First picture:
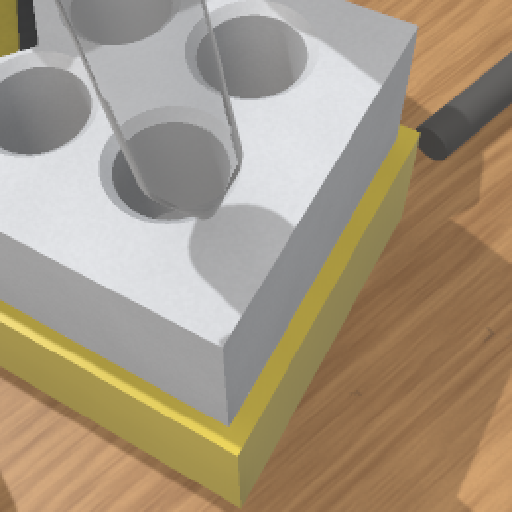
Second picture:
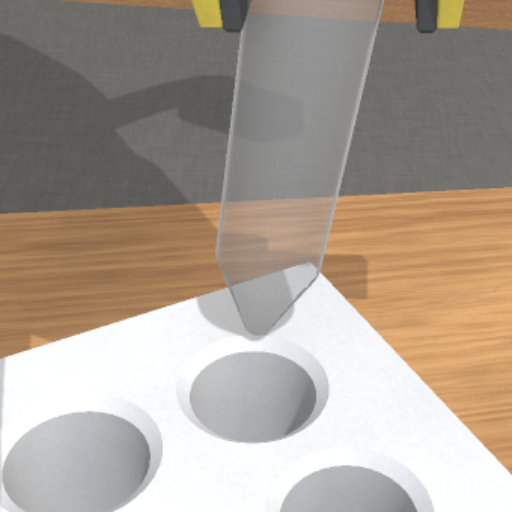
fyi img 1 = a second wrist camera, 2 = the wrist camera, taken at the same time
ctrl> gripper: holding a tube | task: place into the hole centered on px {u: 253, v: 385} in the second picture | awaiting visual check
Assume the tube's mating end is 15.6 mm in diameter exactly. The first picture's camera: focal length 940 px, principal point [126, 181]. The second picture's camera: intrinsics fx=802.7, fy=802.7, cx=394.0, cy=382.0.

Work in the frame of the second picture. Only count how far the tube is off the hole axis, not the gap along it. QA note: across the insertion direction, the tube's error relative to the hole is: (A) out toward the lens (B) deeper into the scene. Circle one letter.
B

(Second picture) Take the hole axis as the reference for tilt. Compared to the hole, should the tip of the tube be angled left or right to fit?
Right.

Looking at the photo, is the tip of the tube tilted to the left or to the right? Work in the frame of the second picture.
To the left.
